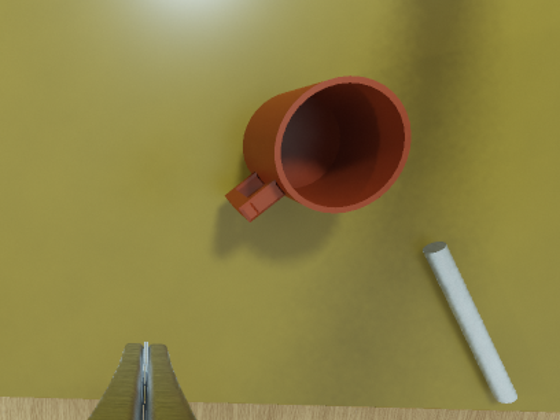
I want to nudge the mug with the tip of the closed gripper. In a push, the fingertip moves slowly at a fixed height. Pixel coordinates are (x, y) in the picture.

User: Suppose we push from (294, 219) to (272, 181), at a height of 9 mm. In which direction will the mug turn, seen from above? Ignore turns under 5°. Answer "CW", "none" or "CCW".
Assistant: CW
